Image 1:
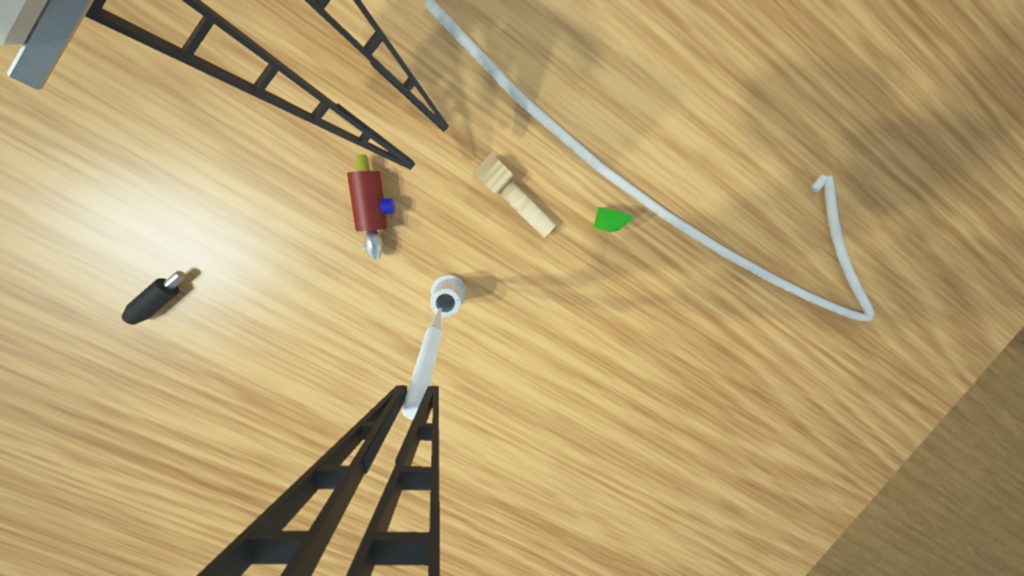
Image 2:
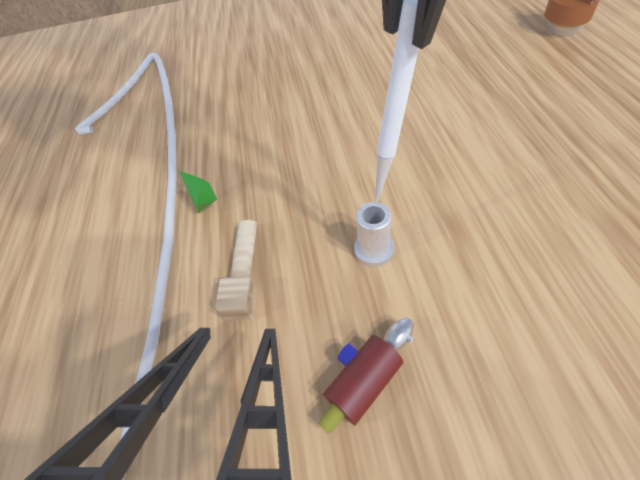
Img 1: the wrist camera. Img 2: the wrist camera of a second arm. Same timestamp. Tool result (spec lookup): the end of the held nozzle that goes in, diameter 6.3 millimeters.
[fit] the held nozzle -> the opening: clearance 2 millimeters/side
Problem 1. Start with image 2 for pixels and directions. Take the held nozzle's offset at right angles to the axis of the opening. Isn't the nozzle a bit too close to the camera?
Yes
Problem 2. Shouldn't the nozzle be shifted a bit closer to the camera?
No
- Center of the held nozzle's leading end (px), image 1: [440, 309]
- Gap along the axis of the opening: 11 mm
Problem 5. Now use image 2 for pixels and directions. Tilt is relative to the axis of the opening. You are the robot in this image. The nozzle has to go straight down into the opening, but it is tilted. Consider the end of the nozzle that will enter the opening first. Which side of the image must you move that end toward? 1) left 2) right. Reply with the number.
2
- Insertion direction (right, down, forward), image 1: [-0.10, -0.22, 0.97]
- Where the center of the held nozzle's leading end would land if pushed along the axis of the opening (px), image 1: [441, 303]
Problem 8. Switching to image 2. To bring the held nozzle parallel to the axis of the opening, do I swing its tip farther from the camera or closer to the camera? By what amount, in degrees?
Farther, 5.6°
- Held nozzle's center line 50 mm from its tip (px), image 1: [425, 365]
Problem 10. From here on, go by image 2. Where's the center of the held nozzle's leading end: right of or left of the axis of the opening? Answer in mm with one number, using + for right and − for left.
1
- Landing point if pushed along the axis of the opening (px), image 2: [376, 217]
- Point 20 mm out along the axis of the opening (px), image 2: [373, 184]
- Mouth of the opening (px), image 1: [445, 303]
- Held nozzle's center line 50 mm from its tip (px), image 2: [398, 89]
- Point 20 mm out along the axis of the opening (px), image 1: [442, 313]
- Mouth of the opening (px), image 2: [373, 215]
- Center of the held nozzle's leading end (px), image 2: [376, 200]
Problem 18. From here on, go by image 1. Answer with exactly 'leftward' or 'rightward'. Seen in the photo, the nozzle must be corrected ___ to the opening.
rightward
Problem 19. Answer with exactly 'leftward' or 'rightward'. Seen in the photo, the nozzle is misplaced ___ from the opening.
leftward
